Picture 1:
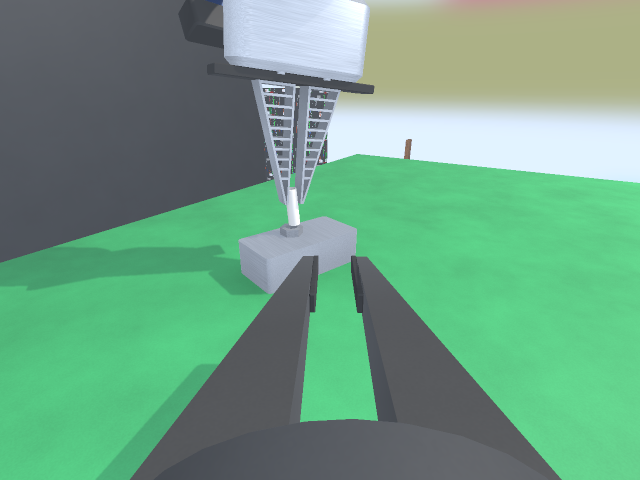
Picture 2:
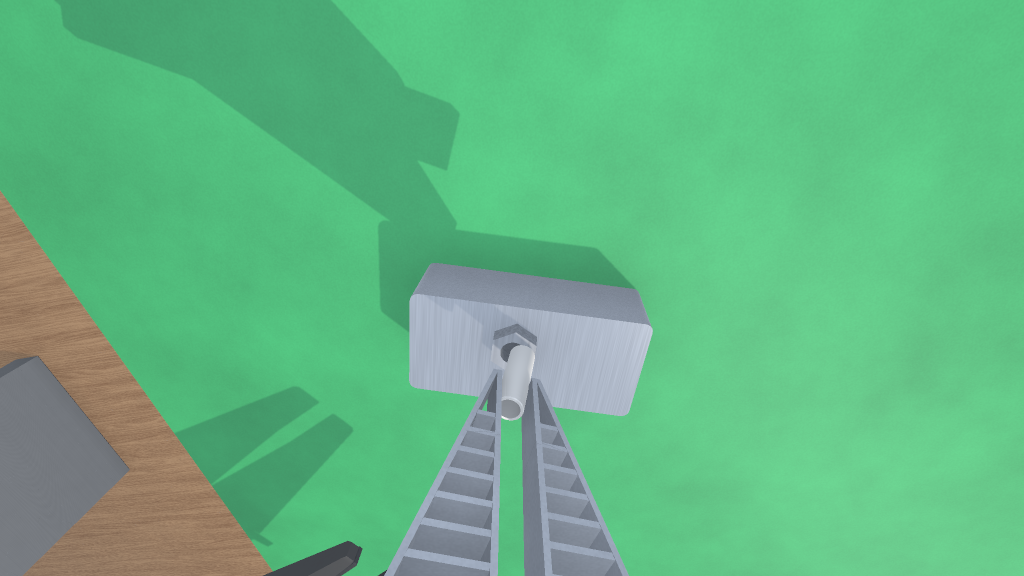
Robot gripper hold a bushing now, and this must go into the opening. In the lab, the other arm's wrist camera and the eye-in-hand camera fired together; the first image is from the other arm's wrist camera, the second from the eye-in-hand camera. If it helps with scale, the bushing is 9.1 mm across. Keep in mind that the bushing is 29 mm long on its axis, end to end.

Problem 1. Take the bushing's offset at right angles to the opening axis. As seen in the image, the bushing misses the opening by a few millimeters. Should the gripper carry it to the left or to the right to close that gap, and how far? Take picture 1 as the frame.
To the left, 2.4 mm
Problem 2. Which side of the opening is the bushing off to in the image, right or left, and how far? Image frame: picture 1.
Right, 2.4 mm
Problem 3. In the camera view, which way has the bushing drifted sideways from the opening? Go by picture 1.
To the right
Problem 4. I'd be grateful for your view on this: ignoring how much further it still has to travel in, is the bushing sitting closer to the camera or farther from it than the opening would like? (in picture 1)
farther
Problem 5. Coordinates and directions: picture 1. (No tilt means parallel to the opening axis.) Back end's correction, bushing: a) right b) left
a
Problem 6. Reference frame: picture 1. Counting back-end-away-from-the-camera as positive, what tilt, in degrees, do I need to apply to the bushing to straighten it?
2 degrees
